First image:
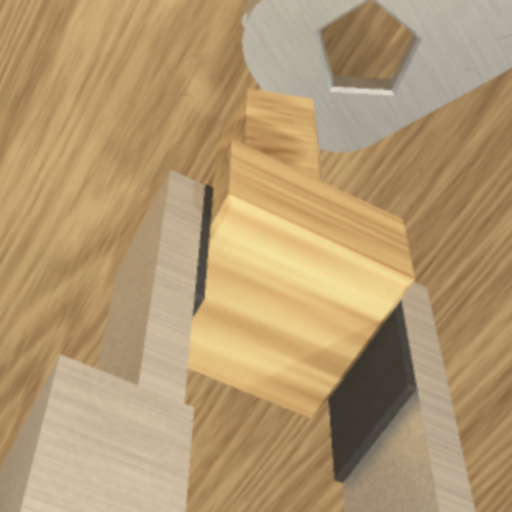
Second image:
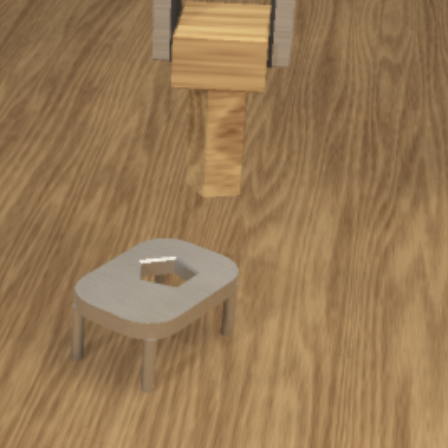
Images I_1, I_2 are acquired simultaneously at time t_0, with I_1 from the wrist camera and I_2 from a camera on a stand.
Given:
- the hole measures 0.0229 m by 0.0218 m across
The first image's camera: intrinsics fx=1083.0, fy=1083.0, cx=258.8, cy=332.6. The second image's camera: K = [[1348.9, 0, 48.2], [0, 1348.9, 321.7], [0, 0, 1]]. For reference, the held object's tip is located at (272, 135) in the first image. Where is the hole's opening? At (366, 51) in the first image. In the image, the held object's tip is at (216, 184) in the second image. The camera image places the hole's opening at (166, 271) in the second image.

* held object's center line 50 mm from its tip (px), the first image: (273, 262)
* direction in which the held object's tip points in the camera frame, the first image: [0.00, -0.59, 0.81]
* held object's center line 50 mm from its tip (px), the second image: (222, 63)
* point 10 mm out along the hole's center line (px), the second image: (167, 248)
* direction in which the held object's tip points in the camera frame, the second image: [0.03, 0.83, 0.56]
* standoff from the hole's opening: 33 mm
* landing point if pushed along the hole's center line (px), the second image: (209, 259)
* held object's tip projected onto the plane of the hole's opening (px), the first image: (279, 68)
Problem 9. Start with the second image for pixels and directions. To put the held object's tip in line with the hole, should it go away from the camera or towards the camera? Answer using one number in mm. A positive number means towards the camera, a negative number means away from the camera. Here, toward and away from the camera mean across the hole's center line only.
12
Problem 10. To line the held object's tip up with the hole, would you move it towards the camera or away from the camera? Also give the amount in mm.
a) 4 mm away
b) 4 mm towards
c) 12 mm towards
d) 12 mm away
c
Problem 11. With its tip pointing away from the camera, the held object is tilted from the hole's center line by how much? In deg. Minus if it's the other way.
3.2
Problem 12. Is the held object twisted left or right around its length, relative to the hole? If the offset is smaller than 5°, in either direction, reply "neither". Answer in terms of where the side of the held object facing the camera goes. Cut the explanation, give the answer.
right
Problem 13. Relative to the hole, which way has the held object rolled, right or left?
right
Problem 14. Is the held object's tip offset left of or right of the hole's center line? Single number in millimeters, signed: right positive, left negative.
17
